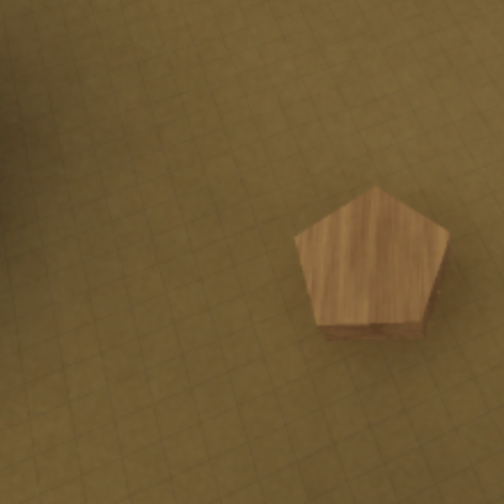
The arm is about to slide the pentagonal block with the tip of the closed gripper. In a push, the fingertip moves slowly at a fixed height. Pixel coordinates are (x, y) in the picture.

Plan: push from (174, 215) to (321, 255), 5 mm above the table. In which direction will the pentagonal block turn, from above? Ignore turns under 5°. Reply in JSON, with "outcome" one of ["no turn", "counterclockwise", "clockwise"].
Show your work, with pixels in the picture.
In the picture, it goes mostly right.
The center of mass is at (375, 268).
The push's line passes through the center of mass.
Pushing right, through the center of mass, slides it with almost no turn.
Answer: {"outcome": "no turn"}
